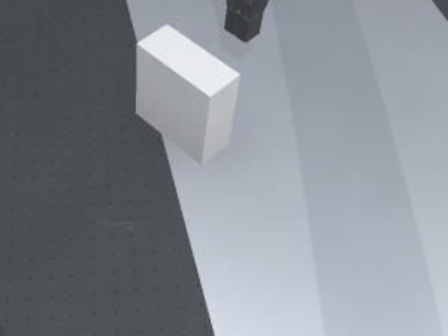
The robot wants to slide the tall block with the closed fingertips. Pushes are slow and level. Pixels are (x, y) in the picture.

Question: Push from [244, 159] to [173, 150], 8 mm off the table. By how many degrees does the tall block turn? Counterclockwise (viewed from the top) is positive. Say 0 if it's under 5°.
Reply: -27
